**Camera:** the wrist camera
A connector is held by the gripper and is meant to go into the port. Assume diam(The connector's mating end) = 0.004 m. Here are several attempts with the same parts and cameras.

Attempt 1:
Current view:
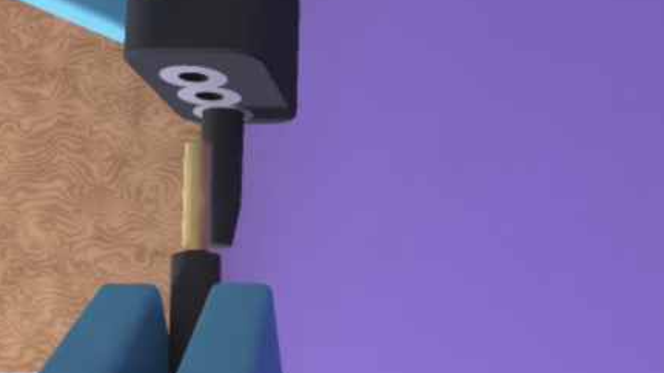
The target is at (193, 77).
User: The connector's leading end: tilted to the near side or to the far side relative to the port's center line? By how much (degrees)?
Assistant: 6° to the far side
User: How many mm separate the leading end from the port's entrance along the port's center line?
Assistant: 10 mm

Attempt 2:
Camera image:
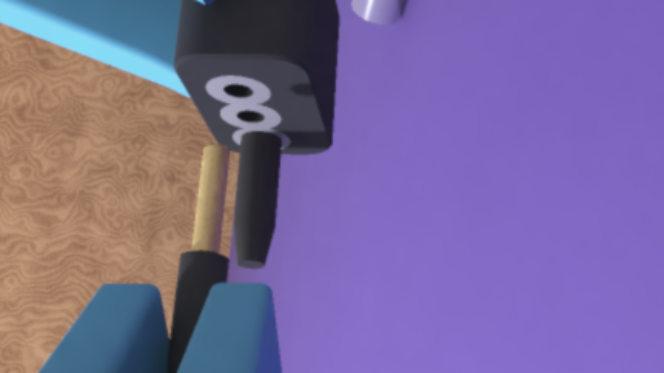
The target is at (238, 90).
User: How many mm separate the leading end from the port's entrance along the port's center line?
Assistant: 10 mm

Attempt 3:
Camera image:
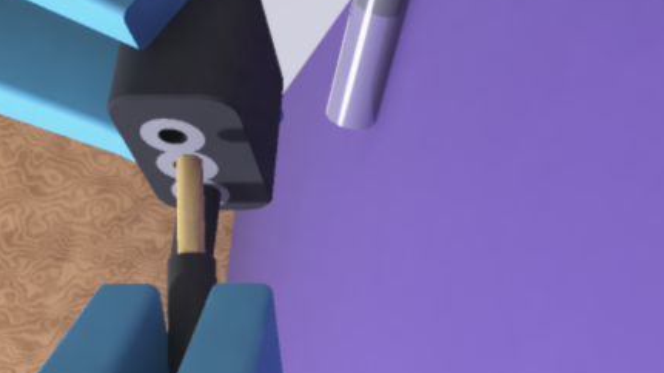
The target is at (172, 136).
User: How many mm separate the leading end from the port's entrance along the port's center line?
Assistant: 4 mm

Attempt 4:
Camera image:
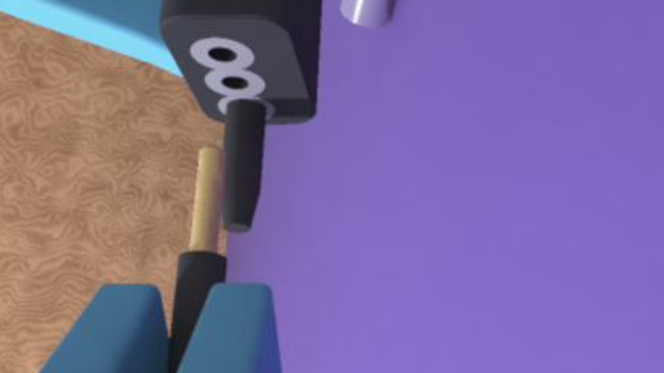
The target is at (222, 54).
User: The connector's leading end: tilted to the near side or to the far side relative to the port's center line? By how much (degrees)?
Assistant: 0°
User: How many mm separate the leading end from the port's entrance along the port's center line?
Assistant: 17 mm

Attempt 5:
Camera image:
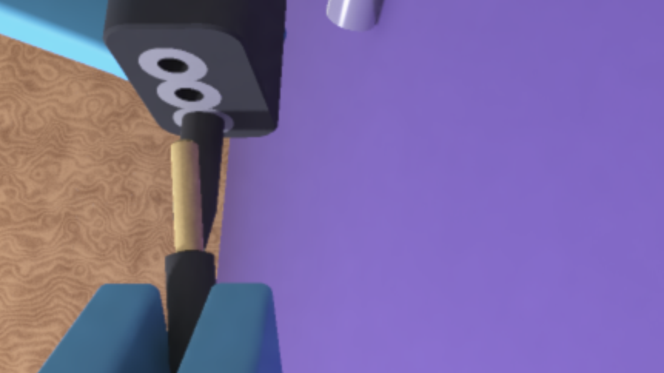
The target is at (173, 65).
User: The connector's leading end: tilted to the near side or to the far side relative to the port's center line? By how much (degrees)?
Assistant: 3° to the near side
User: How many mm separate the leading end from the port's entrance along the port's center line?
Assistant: 11 mm

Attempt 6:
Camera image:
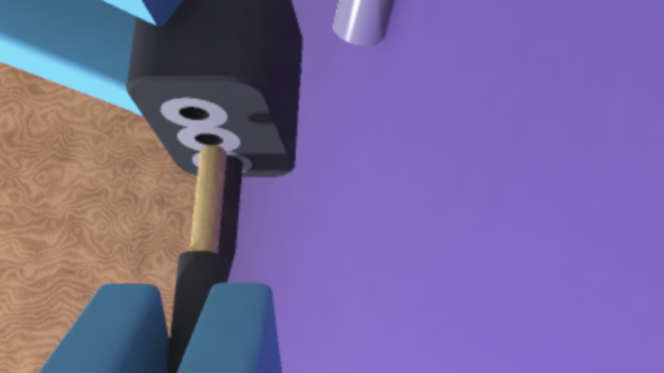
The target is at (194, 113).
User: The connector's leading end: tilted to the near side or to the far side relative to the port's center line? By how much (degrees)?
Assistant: 0°
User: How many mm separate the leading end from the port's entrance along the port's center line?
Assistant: 5 mm

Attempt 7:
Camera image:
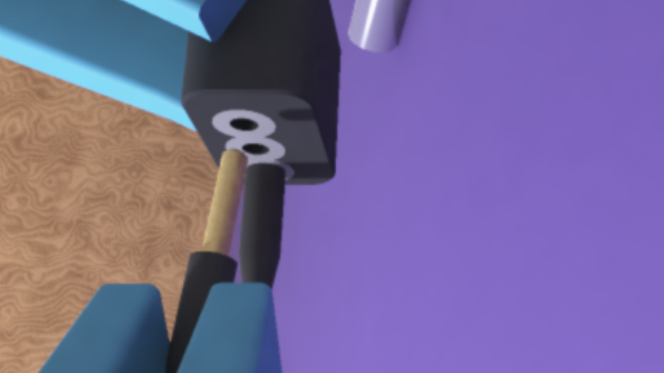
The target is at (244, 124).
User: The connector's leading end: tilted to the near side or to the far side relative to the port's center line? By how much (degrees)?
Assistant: 1° to the far side
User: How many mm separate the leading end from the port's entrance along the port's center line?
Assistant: 6 mm
